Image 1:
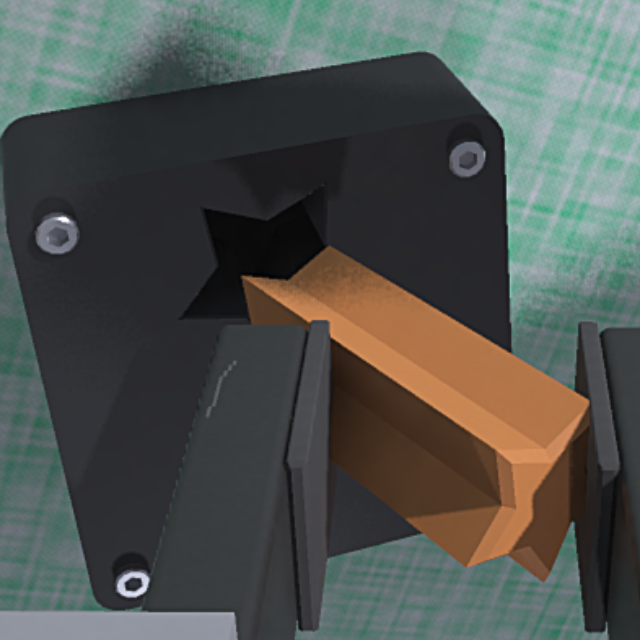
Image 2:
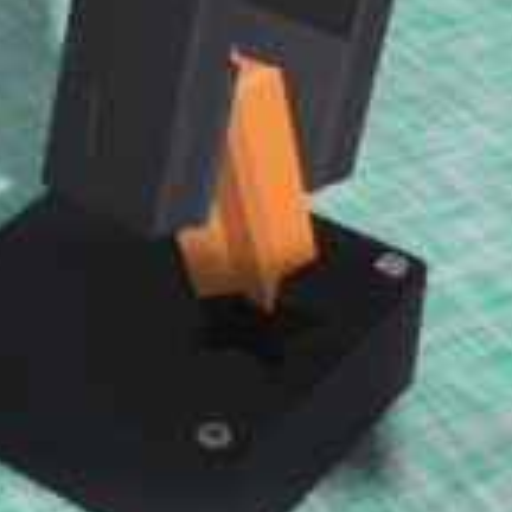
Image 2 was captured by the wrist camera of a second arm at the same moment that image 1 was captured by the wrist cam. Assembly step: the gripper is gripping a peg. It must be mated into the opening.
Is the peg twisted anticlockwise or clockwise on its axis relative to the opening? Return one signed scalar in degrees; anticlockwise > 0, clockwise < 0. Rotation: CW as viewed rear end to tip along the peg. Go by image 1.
-3
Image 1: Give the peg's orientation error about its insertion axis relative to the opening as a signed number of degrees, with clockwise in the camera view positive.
3°
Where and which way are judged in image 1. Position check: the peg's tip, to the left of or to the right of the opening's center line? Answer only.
Left
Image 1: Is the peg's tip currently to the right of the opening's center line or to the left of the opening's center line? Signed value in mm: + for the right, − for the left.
-0.8
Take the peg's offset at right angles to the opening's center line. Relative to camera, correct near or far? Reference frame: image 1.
Near
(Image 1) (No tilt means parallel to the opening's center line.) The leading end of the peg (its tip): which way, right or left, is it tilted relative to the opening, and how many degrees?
Left, 20°
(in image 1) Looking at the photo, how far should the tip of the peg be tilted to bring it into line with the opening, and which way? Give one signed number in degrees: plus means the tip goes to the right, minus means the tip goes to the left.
20°
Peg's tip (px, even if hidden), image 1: (287, 319)
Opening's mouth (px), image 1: (274, 270)
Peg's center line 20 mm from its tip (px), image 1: (385, 387)
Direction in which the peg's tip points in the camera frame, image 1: [-0.63, -0.33, 0.71]
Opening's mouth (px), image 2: (252, 319)
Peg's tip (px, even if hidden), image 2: (251, 264)
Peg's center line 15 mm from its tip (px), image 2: (237, 209)
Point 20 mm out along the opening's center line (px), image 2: (257, 219)
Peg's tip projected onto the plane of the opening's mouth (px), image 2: (248, 315)
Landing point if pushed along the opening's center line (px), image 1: (270, 279)
